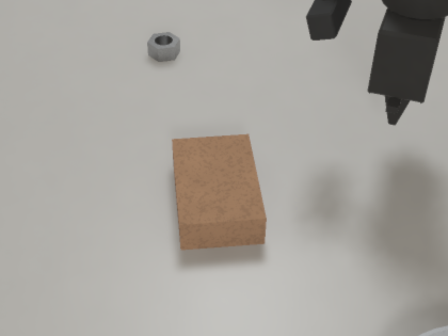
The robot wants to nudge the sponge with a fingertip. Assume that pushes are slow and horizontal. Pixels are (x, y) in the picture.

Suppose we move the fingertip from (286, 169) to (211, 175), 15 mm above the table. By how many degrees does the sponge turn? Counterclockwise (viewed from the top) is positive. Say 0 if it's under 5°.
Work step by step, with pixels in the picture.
In the picture, it goes mostly left.
The center of mass is at (216, 189).
The push's line passes above the center of mass.
Pushing left, above the center of mass, turns it counterclockwise.
Answer: 28
